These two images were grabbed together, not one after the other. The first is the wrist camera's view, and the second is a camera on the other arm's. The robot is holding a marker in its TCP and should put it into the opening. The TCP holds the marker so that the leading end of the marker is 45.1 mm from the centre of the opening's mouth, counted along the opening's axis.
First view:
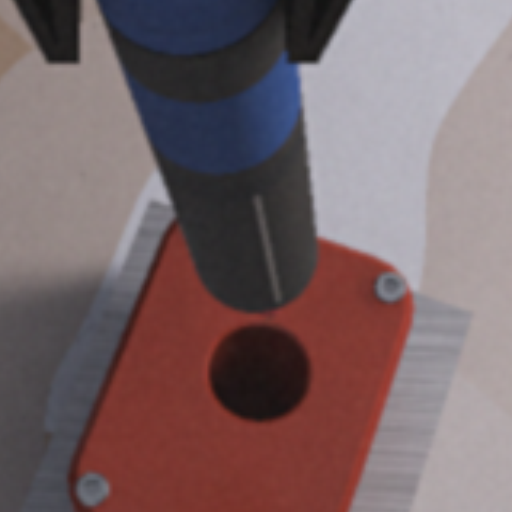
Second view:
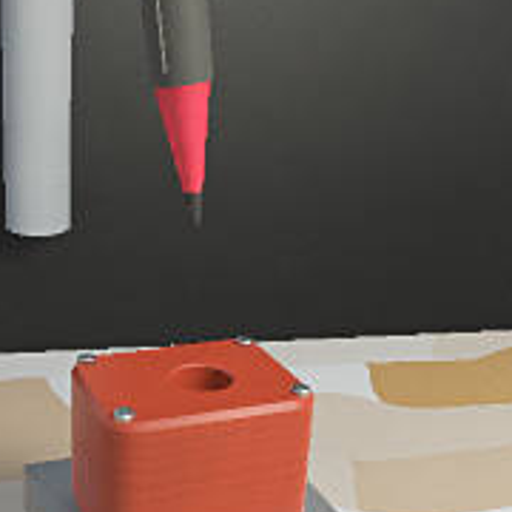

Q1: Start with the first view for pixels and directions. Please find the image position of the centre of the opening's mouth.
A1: (258, 371)

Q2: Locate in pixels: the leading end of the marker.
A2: (270, 313)

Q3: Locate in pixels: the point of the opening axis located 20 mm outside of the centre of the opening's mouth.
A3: (262, 334)

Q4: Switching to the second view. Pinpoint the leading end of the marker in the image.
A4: (196, 224)

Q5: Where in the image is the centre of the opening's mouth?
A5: (202, 377)

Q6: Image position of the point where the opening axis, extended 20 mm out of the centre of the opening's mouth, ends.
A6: (205, 310)

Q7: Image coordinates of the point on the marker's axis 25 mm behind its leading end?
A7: (186, 128)

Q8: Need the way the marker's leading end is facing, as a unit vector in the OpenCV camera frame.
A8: [0.13, 0.95, 0.30]

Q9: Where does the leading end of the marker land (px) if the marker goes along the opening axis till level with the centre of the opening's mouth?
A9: (189, 381)

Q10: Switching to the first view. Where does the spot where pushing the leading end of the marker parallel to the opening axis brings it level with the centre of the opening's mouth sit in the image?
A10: (259, 400)

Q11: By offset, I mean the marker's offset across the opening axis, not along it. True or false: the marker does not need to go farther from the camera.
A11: False

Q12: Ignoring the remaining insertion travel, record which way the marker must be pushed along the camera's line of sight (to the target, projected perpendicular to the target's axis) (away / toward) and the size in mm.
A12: Away, 4.9 mm

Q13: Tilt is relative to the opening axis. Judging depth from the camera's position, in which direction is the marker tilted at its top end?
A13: Toward the camera's position

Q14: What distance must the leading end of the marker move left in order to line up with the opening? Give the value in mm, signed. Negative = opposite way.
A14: 0.8

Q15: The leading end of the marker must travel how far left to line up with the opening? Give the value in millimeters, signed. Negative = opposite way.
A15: 0.8

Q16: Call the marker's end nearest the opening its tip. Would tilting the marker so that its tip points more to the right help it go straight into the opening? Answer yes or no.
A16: no

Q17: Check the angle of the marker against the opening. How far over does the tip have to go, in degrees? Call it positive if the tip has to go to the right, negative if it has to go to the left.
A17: -4.5°
